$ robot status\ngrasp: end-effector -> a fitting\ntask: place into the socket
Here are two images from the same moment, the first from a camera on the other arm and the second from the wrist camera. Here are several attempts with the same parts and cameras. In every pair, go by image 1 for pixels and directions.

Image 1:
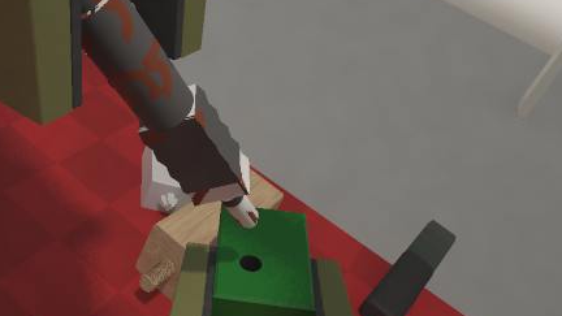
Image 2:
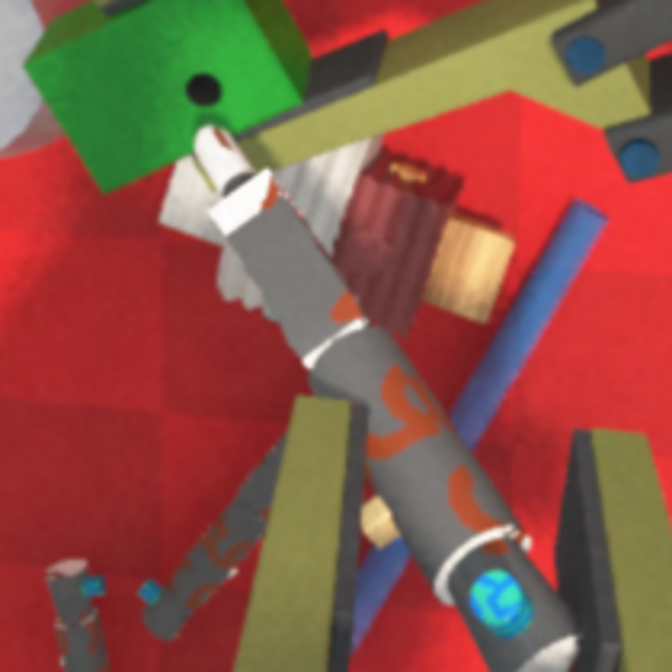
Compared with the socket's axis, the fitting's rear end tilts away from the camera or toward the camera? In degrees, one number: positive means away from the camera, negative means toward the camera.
-23
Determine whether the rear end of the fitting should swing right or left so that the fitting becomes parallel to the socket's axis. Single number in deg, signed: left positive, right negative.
-25
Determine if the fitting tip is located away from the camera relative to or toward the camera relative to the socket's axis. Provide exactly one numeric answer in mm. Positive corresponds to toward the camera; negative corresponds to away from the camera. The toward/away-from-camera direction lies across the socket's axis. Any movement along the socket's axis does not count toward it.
1.9
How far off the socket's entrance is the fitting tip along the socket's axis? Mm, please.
12.5 mm

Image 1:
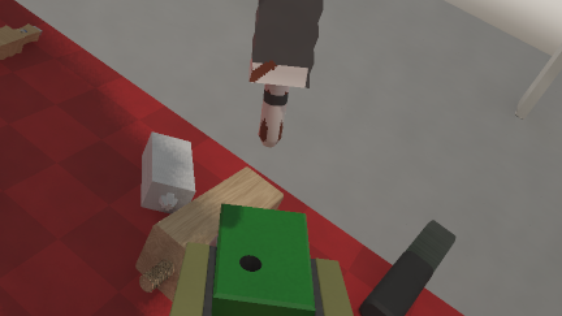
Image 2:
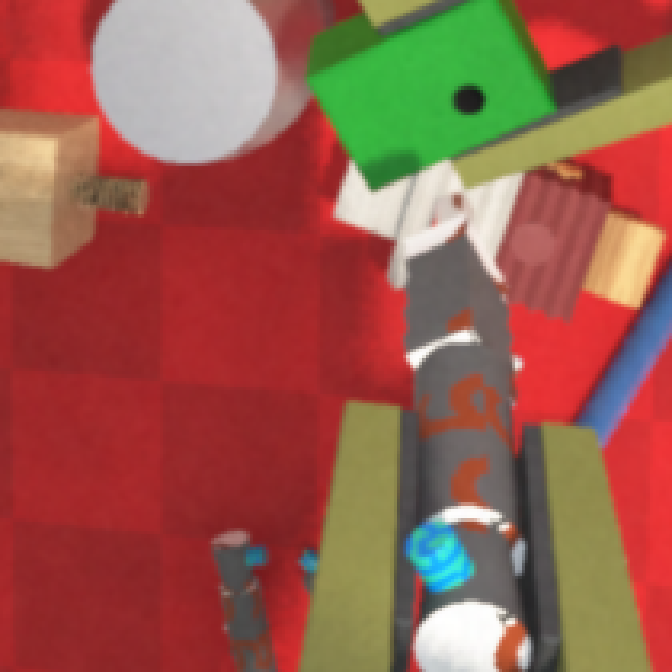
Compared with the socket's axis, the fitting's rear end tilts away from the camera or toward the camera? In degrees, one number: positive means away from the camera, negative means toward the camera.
0
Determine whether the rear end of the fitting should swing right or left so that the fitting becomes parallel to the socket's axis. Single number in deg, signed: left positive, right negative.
0
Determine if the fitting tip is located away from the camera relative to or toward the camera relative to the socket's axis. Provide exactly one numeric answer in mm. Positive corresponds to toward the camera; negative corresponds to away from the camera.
-2.8
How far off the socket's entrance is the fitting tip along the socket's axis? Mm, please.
28.6 mm
